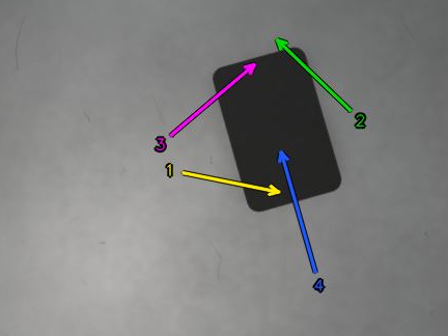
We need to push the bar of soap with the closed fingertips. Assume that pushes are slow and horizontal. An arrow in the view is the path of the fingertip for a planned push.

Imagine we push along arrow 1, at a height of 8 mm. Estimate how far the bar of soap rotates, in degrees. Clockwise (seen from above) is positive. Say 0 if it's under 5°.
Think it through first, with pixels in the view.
The push goes from [183, 172] to [278, 191].
In the view, it goes mostly right.
The center of mass is at [275, 130].
The push's line passes below the center of mass.
Pushing right, below the center of mass, turns it counterclockwise.
Answer: -33
